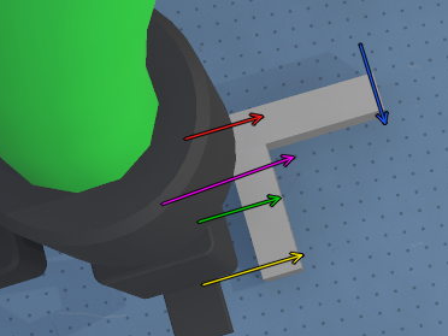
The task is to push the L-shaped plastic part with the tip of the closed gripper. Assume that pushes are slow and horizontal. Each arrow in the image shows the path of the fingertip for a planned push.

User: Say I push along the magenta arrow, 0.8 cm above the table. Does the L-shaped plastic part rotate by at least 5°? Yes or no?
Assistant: No
